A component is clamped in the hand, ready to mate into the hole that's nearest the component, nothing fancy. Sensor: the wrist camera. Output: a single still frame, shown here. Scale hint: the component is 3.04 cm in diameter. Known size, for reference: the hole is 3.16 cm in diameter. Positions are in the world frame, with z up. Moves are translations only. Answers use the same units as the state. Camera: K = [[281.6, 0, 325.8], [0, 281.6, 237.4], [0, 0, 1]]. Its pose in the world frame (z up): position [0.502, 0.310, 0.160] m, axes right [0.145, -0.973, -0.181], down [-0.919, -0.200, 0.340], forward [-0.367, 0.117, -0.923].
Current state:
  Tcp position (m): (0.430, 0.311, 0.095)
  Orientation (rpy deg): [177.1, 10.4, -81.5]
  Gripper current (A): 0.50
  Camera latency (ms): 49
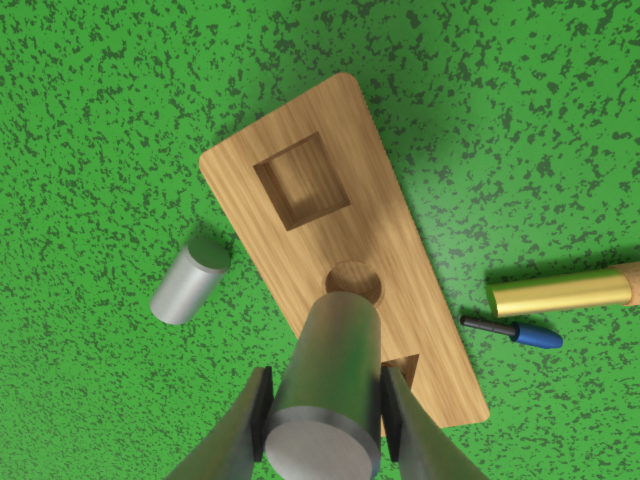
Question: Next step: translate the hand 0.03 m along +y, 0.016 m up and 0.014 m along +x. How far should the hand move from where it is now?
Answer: (0.014, 0.030, 0.016)
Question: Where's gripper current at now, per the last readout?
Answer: 0.50 A
